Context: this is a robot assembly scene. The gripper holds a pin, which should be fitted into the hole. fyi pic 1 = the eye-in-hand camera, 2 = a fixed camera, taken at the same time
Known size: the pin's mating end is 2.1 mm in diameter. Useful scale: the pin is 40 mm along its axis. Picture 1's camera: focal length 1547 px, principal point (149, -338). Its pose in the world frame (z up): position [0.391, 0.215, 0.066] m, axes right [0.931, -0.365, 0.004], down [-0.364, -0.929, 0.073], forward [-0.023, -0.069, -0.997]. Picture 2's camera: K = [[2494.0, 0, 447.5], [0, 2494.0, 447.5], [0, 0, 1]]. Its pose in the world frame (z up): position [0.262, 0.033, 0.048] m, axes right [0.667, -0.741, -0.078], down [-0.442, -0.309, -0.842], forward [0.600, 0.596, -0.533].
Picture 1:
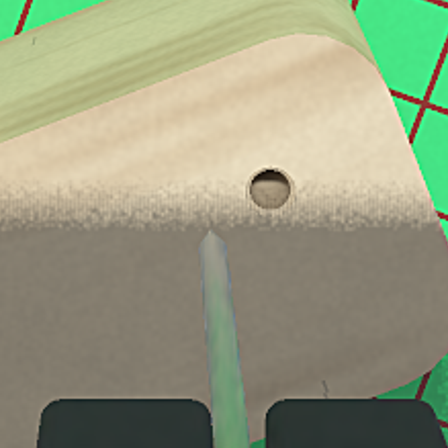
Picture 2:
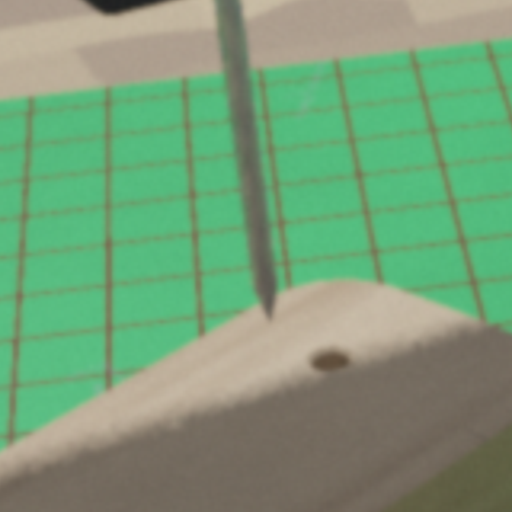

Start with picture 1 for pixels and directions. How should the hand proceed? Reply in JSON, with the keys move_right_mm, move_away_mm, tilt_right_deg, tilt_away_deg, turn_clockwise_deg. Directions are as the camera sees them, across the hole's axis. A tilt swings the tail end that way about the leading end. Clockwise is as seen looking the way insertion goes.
{"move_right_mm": 5.0, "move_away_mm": 0.0, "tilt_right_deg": 0, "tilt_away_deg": 0, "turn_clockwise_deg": 0}
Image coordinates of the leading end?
(211, 231)
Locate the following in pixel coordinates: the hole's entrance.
(270, 191)
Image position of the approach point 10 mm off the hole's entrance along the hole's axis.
(281, 248)
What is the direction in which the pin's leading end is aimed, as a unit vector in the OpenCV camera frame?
[0.00, -0.07, 1.00]
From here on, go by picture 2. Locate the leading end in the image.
(270, 321)
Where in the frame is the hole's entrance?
(330, 358)
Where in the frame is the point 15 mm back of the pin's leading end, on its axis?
(247, 150)
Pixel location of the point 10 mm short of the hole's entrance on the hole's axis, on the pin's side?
(317, 250)
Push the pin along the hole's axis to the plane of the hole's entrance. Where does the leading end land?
(278, 380)
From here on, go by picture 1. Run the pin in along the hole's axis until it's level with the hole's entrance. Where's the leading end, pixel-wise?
(208, 201)
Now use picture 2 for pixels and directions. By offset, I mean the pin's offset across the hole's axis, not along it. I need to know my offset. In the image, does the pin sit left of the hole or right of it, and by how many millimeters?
Left of it, 4 mm
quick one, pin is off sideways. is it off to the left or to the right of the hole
to the left
